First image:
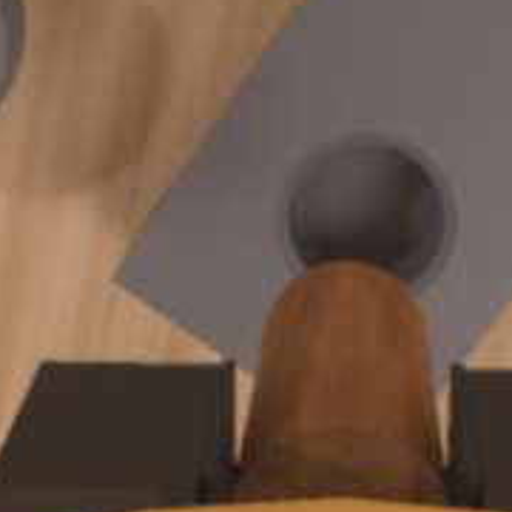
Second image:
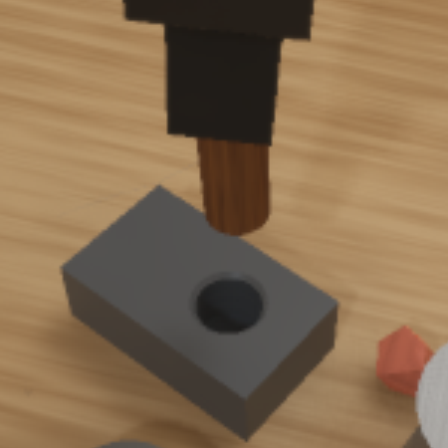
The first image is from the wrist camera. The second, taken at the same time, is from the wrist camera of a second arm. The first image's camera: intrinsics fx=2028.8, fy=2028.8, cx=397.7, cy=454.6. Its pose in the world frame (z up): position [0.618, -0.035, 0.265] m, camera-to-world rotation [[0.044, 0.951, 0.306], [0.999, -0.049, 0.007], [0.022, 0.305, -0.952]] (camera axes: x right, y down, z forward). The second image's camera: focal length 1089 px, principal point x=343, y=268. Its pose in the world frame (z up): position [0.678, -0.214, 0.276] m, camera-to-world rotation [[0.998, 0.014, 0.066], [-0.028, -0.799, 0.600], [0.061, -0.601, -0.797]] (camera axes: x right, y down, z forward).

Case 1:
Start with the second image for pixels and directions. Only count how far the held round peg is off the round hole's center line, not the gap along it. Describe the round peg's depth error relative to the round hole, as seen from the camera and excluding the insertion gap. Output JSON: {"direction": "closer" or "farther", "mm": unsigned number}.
{"direction": "closer", "mm": 2.7}
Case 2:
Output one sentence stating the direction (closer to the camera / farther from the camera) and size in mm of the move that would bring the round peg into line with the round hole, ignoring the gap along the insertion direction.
Move it 2.7 mm farther from the camera.
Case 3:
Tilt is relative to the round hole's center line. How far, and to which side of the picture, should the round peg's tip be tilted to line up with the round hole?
1.8° to the left
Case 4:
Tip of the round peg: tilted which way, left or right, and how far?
1.8° to the right
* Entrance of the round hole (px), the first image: x=366, y=223
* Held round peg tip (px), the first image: x=345, y=341
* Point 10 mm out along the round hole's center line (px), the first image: x=366, y=240
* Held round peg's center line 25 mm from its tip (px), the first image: x=343, y=404
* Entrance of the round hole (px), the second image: x=228, y=302
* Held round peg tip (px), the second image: x=237, y=209
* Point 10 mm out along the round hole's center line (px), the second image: x=228, y=281
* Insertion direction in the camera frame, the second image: [-0.06, 0.60, 0.80]
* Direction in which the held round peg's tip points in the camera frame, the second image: [-0.03, 0.60, 0.80]
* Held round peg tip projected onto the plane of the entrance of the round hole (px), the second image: x=240, y=310
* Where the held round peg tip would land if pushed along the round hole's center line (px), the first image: x=346, y=250
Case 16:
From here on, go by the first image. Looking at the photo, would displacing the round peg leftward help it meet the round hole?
No
